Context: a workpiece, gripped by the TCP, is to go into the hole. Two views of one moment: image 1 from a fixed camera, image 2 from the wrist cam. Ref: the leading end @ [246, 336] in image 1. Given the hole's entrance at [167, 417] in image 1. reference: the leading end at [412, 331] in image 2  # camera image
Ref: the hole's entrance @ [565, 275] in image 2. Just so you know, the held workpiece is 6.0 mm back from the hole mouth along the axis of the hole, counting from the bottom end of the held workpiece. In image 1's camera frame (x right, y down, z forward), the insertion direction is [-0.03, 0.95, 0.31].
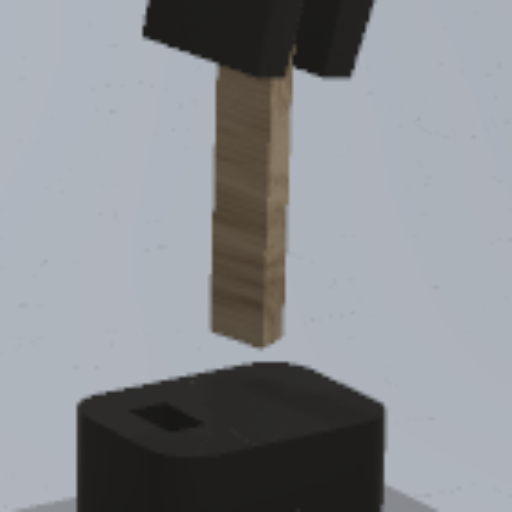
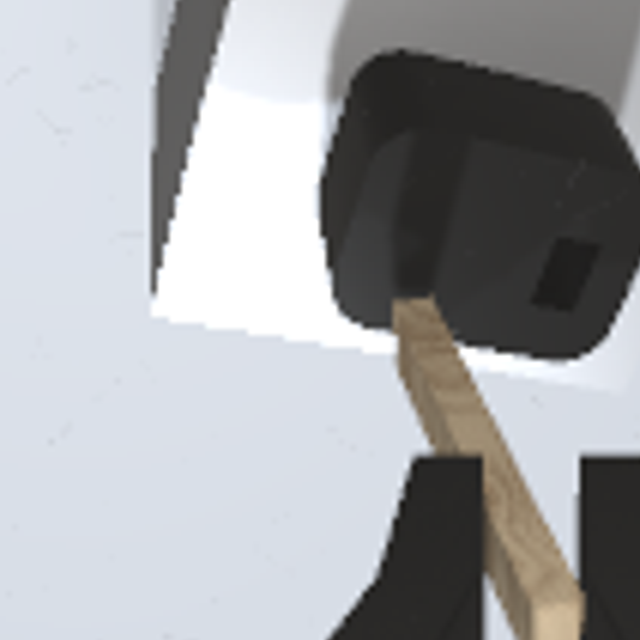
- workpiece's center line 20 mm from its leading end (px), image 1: [250, 205]
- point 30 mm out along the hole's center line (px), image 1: [170, 205]
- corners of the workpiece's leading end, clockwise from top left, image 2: [395, 304], [426, 299], [429, 356], [399, 362]
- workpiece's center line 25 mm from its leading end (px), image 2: [466, 444]
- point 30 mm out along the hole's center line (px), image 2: [624, 423]
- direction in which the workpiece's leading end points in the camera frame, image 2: [-0.30, -0.61, 0.74]
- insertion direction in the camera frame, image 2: [-0.20, -0.69, 0.70]
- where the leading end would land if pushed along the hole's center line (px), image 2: [405, 303]
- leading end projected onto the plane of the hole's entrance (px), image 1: [245, 377]
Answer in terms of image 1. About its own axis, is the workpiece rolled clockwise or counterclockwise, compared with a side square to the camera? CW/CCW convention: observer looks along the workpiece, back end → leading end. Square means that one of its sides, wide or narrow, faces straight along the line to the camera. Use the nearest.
clockwise
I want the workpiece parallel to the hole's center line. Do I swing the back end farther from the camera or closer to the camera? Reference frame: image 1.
farther
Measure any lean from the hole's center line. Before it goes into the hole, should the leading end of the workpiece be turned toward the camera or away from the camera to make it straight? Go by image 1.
toward
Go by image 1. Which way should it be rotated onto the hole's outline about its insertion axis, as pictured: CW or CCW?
CW
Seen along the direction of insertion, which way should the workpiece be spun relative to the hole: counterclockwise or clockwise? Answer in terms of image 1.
It should be spun clockwise.
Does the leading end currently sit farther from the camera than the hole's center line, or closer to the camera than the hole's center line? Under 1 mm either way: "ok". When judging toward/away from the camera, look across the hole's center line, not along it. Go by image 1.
farther
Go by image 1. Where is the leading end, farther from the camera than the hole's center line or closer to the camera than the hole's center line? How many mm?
17.4 mm farther
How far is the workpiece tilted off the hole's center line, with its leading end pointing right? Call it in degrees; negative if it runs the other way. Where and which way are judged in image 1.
0
